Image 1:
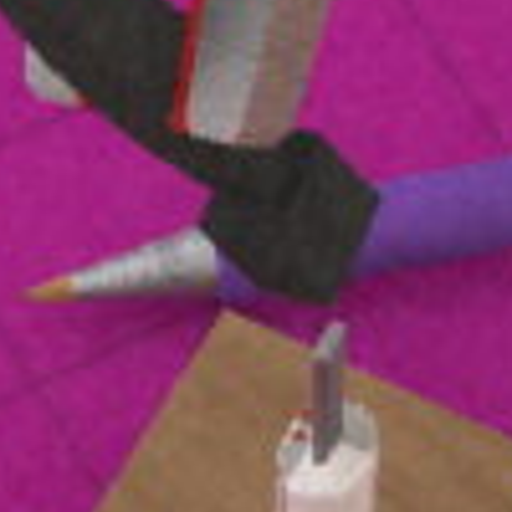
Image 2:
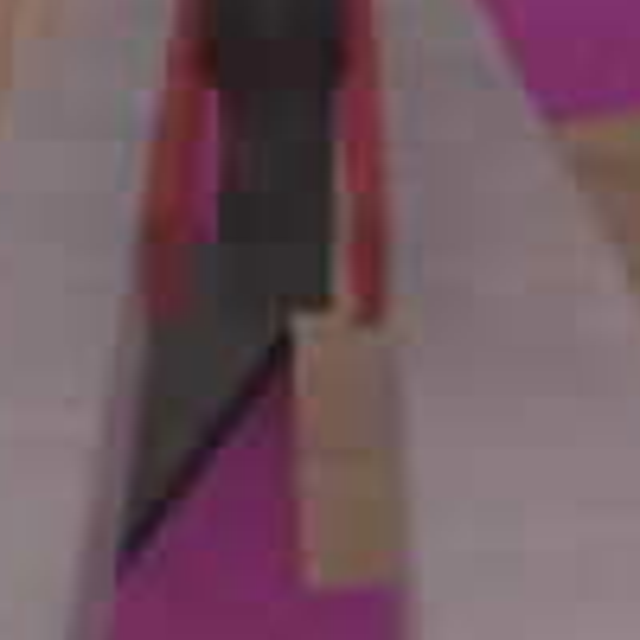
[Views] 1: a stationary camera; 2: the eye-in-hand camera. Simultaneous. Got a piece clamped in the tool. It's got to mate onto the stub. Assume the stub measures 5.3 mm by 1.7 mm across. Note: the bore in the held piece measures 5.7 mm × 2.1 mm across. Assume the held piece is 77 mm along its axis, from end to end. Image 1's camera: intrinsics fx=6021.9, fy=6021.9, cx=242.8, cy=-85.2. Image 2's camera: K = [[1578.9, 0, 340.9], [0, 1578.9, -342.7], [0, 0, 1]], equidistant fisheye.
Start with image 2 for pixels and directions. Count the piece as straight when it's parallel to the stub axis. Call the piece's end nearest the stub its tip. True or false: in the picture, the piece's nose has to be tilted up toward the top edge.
True
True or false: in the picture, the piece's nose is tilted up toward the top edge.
False
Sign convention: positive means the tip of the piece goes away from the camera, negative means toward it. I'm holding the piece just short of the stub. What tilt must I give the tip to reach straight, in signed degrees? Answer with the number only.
-13
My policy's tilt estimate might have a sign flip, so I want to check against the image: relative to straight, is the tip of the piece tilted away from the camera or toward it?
The tip is tilted away from the camera.
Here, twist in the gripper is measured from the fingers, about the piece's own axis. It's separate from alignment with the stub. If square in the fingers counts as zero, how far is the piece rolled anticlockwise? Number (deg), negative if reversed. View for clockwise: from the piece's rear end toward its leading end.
0
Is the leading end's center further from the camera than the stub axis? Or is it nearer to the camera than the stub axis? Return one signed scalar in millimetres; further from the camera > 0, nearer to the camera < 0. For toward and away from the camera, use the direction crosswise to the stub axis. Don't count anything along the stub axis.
1.1
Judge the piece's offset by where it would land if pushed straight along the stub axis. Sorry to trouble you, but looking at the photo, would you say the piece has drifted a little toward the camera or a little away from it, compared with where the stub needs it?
away
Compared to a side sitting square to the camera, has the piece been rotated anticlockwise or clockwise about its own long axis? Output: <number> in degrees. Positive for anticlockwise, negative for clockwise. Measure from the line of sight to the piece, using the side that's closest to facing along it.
-1
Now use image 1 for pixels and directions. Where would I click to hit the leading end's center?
(321, 244)
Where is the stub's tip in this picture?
(329, 340)
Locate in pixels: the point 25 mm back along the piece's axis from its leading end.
(210, 133)
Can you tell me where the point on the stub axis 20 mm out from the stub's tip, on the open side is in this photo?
(331, 234)
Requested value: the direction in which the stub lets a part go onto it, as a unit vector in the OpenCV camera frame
[0.00, 0.60, 0.80]
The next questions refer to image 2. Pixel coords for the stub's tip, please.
(357, 303)
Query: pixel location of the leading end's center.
(278, 249)
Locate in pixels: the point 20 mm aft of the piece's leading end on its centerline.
(277, 139)
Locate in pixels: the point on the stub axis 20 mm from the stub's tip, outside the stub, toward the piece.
(285, 276)
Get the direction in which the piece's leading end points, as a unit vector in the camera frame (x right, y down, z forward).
[-0.03, 0.74, 0.67]
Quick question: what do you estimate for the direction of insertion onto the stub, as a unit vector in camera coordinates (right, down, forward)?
[0.34, 0.49, 0.81]
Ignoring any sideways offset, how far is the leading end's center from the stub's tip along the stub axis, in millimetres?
21.4 mm
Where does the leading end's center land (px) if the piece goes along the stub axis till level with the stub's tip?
(355, 281)
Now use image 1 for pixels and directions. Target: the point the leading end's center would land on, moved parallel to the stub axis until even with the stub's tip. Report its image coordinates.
(319, 357)
